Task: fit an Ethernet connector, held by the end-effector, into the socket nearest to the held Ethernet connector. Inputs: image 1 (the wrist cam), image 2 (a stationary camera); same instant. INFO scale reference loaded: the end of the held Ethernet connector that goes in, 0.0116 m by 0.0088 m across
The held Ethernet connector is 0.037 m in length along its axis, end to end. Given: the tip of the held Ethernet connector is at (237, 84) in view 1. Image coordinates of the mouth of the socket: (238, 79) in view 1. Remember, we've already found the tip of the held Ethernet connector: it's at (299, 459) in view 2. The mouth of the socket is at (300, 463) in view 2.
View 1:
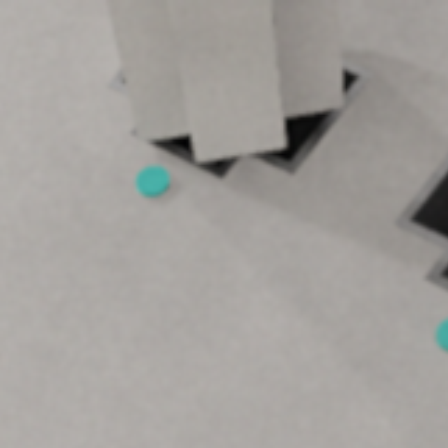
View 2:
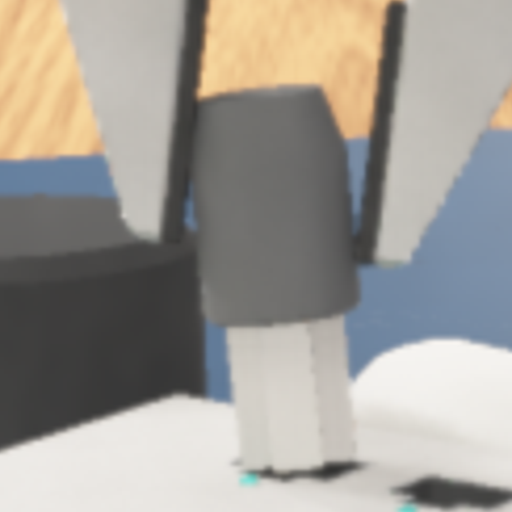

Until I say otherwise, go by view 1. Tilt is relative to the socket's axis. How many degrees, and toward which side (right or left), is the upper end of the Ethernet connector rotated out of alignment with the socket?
5° to the left
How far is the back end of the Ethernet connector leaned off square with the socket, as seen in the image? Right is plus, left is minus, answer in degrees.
-5°
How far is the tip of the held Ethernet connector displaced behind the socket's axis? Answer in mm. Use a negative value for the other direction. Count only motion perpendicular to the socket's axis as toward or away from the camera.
-1.1
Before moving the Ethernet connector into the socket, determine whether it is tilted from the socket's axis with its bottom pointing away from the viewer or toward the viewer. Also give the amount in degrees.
toward, 3 degrees
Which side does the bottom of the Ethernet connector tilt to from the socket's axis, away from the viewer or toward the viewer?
toward
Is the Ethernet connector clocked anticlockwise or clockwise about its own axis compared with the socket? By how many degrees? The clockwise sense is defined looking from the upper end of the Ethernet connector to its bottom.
anticlockwise, 37 degrees
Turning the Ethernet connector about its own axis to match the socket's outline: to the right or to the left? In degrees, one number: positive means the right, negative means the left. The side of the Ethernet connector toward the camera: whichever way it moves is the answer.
-37
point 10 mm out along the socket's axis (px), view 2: (298, 368)
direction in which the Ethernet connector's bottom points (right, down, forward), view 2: [0.12, 0.95, 0.29]
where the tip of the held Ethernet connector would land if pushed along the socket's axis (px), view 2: (299, 466)
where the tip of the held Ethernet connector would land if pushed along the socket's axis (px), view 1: (237, 94)
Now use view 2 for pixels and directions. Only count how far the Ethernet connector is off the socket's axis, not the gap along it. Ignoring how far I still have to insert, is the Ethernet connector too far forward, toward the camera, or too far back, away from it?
It's too far forward.
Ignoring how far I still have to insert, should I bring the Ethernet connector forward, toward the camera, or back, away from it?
I should bring it back.
